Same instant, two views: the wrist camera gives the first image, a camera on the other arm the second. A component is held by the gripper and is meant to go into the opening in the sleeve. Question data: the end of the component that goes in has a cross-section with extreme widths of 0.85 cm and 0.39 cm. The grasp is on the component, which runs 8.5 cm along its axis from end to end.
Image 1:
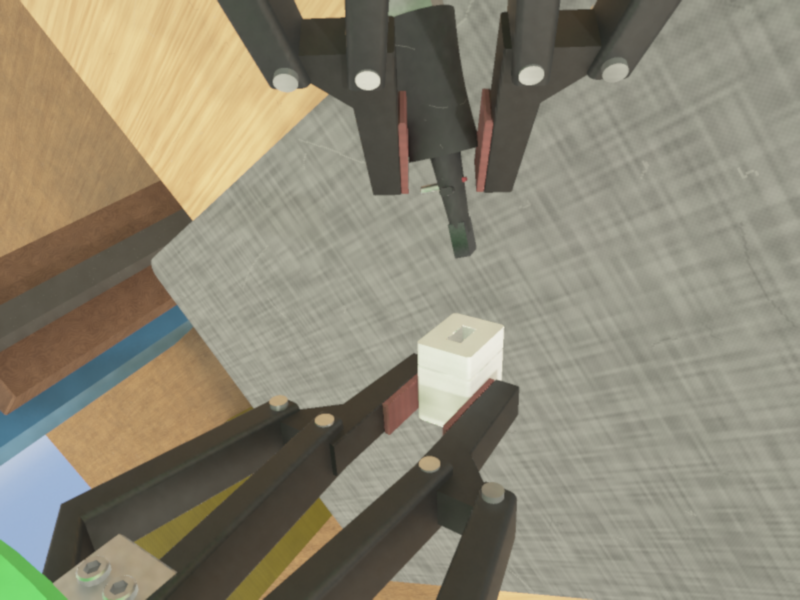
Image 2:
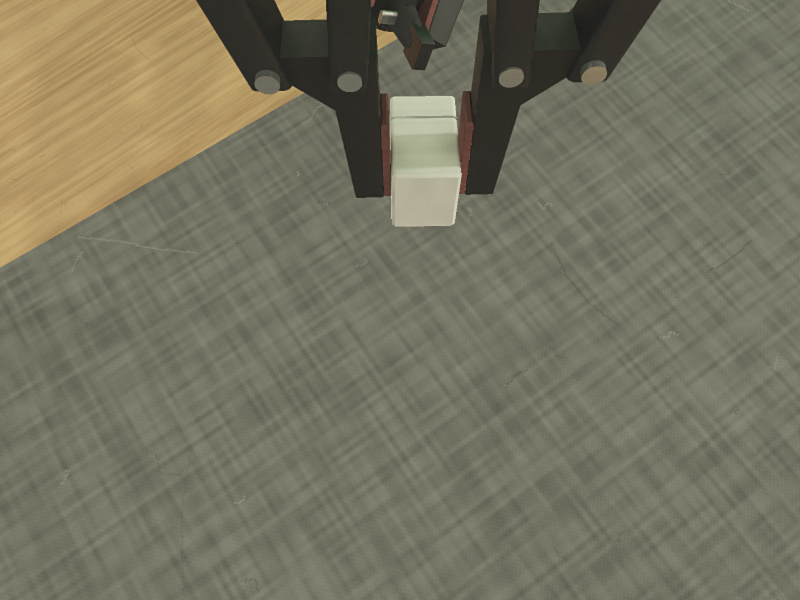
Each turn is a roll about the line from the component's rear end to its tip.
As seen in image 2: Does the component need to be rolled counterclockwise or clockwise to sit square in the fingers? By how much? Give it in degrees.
16° clockwise
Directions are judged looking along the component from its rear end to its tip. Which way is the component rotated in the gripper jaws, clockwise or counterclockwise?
clockwise
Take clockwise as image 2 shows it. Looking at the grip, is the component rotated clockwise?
no
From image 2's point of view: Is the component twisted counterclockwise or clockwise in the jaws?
counterclockwise
